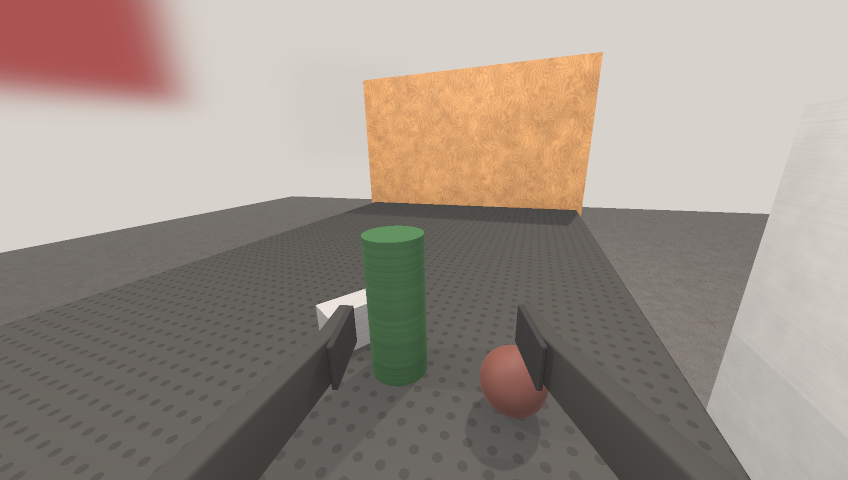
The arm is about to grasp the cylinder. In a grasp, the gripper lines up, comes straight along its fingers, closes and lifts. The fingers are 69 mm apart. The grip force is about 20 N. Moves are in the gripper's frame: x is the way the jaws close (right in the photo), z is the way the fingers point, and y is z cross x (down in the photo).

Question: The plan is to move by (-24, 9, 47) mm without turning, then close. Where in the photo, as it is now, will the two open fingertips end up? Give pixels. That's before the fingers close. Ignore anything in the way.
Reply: (336, 292) and (452, 291)

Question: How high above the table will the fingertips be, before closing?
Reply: 56 mm

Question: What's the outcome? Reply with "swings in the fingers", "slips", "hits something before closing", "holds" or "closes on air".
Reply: holds
